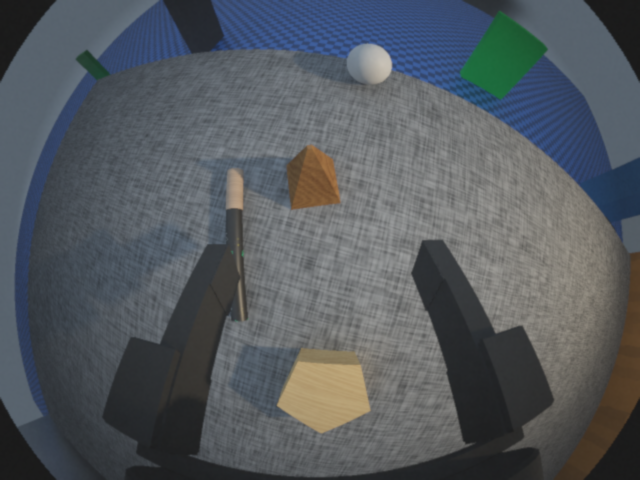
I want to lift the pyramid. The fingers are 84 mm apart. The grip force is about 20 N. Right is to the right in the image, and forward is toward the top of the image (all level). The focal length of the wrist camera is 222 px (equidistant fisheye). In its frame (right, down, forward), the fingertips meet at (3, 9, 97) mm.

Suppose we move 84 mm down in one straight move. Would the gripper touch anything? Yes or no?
No

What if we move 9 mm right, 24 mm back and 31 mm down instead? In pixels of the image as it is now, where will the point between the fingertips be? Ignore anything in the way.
(341, 304)

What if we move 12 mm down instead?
(325, 261)
